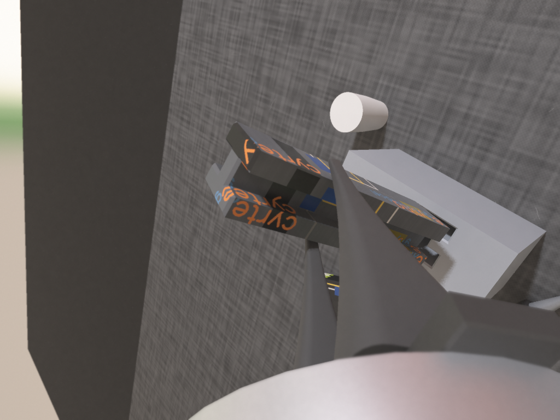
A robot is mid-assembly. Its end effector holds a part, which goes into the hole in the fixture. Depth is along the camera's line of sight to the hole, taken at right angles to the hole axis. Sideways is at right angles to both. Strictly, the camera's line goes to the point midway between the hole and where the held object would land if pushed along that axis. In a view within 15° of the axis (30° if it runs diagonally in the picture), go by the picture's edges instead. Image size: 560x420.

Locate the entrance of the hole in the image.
[422, 234]

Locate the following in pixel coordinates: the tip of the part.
[417, 234]

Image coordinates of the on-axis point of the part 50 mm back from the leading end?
[354, 211]

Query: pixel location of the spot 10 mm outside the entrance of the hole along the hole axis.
[414, 237]

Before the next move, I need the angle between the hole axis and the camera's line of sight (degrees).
26 degrees

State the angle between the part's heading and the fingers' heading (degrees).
70 degrees

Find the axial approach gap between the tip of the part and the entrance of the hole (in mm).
17.6 mm

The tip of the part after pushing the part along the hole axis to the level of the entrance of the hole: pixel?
[431, 229]

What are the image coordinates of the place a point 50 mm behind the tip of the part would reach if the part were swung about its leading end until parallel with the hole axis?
[366, 254]

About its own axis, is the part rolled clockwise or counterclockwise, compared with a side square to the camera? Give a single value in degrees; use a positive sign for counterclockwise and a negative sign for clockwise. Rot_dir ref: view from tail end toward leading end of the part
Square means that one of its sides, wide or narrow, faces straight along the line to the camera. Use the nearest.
-19

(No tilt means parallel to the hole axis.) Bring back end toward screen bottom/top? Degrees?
Toward screen bottom, 23°

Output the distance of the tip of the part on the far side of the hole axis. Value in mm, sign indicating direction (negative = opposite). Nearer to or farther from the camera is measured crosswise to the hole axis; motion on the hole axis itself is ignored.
-6.2

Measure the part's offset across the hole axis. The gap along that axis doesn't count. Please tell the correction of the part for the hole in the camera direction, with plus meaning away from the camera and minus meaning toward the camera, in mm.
+6.2 mm

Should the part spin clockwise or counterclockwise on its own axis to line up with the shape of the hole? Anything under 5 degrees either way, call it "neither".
neither

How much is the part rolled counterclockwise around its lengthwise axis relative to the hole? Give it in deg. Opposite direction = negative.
-1
